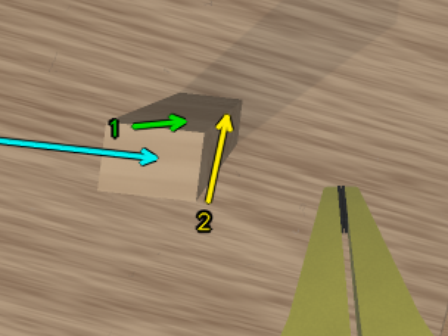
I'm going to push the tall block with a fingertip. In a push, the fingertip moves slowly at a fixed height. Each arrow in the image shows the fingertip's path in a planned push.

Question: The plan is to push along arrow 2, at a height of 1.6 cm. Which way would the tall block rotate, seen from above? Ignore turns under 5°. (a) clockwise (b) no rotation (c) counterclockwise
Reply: c
